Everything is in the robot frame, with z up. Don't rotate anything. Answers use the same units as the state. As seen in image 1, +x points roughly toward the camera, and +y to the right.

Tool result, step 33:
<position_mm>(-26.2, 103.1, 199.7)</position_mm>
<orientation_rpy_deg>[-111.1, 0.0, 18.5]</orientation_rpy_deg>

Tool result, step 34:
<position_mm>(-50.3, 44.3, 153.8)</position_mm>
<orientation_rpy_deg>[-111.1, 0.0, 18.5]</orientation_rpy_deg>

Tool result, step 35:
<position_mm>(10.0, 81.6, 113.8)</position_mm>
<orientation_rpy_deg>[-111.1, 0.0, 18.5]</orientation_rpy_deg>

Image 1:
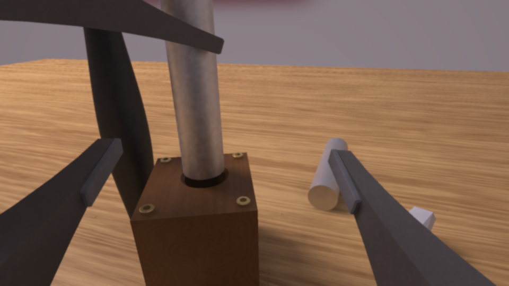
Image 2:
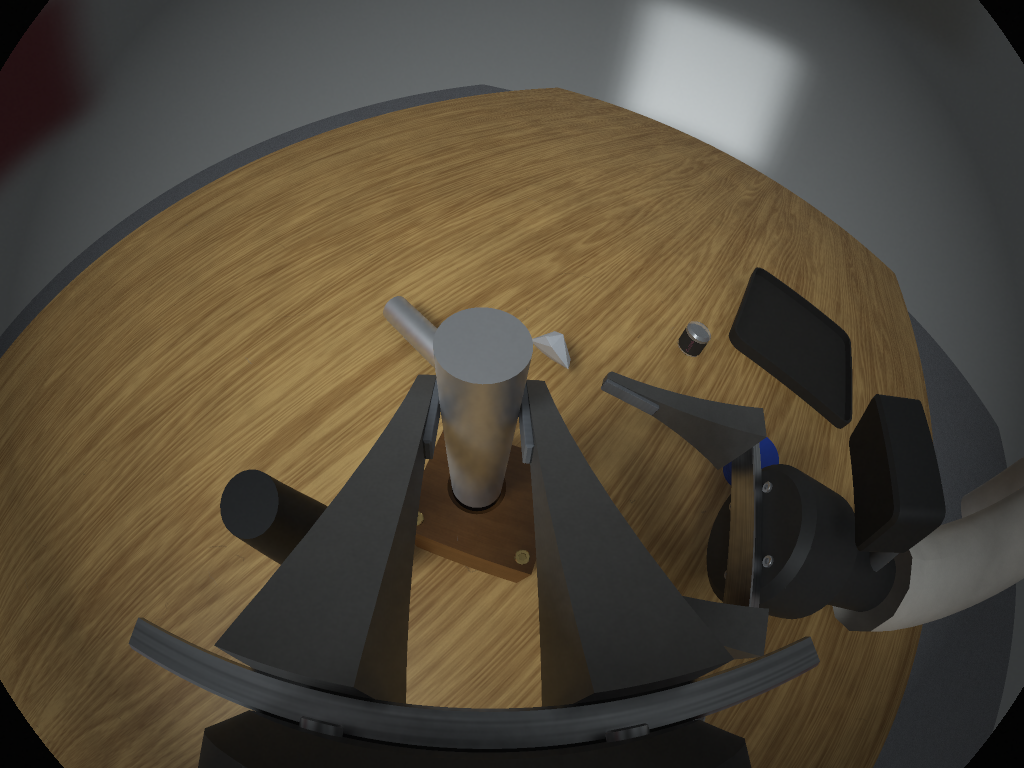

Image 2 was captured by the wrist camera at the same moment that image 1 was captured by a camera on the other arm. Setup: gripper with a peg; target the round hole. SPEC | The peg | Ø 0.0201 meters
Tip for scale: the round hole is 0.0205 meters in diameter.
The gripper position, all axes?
(10.0, 81.6, 113.8)

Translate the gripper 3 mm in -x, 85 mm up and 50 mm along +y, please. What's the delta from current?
(-3.0, 50.0, 85.0)
